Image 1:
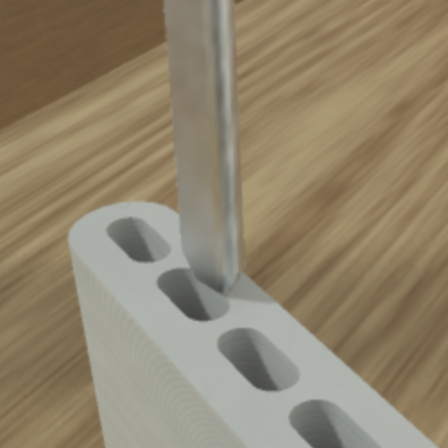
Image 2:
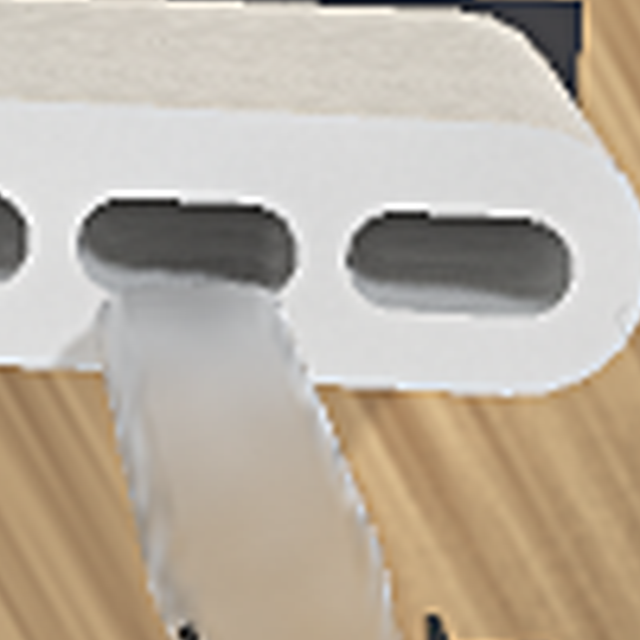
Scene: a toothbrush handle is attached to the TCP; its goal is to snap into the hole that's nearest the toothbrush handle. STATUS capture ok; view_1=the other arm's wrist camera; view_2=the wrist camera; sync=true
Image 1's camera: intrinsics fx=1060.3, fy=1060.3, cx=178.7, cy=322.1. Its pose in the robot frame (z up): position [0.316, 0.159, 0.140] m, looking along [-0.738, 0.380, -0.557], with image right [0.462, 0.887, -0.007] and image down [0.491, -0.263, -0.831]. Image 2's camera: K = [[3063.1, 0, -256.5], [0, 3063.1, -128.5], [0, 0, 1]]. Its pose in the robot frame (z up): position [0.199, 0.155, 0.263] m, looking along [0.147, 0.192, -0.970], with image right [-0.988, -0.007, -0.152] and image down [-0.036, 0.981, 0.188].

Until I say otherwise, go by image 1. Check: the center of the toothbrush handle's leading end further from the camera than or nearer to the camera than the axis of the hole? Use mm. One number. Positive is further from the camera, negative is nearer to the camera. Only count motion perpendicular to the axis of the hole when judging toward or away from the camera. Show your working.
Image 1: leading end at (214, 282), hole at (192, 293)
Image 2: leading end at (182, 303), hole at (186, 249)
Let g be the gap along the axis, d the offset away from image 1's camera, and s the offset to the right in image 1
s ≈ 3.3 mm
In image 1 it looks 1.3 mm out along the axis: 0.82 g + 0.57 d - 0.01 s = 1.3
In image 2 it looks -0.1 mm across the axis (right is positive): 0.9 d - 0.43 s = -0.1
Solving: g = 0.6 mm, d = 1.5 mm
So: 1.5

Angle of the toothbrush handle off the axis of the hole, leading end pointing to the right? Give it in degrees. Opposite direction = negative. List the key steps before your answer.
Leading end at (214, 282)
30 mm back along its center line: (202, 83)
If it were straight, that would be at (197, 94)
The difference has a component of 6.2 px to the right
At about 7.53 px/mm, that's 6.2 / 7.53 = 0.8 mm
Its tail end leans asin(0.8 / 30) = 2° that way, so its leading end points to the left
So: -2

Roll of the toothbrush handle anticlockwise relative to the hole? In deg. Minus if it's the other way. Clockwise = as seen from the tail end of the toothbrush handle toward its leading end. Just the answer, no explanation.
5

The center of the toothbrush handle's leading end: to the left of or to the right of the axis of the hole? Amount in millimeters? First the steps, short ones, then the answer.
Leading end at (214, 282), hole at (192, 293)
Gap along the axis ≈ 0.6 mm
Pushed straight in, it lands at (214, 285)
Its miss has a component of 22.6 px to the right
Scale that way ≈ 6.76 px/mm
Offset = 22.6 / 6.76 = 3.3 mm
So: right, 3.3 mm

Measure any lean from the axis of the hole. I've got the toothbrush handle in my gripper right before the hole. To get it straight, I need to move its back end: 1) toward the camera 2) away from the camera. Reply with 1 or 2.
1
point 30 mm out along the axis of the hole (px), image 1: (173, 105)
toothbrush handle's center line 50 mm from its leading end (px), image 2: (275, 602)
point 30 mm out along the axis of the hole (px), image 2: (182, 358)
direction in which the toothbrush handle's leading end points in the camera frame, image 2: [0.04, -0.18, 0.98]
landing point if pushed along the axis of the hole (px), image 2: (182, 301)
